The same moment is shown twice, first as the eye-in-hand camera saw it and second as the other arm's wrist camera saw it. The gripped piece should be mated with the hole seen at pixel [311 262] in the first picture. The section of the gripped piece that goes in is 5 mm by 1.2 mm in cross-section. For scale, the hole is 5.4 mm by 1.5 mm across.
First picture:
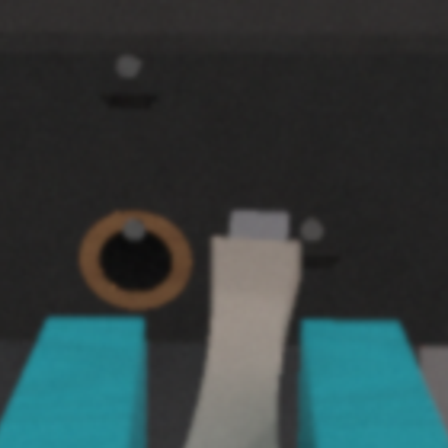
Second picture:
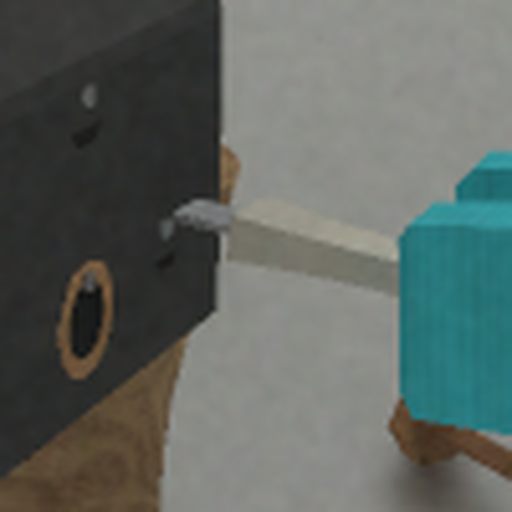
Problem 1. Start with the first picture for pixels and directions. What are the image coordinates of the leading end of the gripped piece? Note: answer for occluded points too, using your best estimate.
(260, 217)

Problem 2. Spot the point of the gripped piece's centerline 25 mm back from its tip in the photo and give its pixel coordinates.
(237, 418)

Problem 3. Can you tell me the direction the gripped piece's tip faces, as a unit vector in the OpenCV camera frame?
[0.09, -0.43, 0.90]

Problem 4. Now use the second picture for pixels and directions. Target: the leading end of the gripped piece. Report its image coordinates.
(184, 210)

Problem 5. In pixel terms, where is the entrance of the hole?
(164, 264)

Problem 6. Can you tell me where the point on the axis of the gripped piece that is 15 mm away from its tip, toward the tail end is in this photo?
(337, 251)

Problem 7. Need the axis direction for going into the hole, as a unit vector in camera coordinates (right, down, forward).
[-0.91, -0.16, 0.39]

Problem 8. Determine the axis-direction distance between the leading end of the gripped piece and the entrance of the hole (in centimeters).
0.41 cm

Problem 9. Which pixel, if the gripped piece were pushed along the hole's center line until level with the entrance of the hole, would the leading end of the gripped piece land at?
(143, 204)

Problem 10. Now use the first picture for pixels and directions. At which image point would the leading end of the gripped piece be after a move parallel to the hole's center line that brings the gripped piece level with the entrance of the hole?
(261, 194)

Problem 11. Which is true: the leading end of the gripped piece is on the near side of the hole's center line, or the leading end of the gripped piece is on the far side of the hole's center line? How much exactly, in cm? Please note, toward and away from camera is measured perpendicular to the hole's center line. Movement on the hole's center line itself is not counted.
near side, 0.71 cm

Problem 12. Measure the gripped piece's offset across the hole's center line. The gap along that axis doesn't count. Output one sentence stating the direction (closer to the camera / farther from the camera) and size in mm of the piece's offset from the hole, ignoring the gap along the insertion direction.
The piece is 7.1 mm closer to the camera.

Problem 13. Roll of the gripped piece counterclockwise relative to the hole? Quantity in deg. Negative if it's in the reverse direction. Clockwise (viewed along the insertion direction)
-1

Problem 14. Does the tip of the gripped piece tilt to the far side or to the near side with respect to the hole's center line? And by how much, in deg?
near side, 5°
